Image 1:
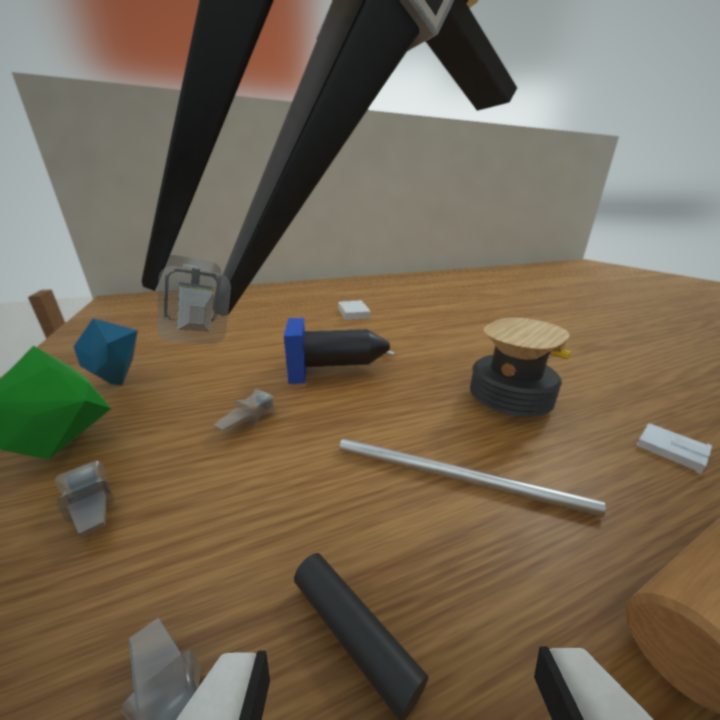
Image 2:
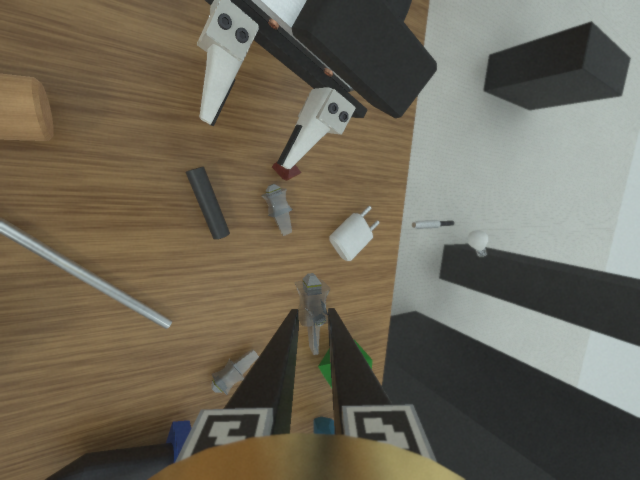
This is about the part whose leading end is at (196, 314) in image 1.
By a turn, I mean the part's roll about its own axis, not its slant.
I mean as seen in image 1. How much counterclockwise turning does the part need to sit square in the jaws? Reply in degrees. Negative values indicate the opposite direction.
-16.2
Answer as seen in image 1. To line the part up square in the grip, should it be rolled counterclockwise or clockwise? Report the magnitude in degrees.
Clockwise, 16.2 degrees
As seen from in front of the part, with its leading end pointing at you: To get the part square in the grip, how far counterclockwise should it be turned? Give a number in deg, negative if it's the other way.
-16.2
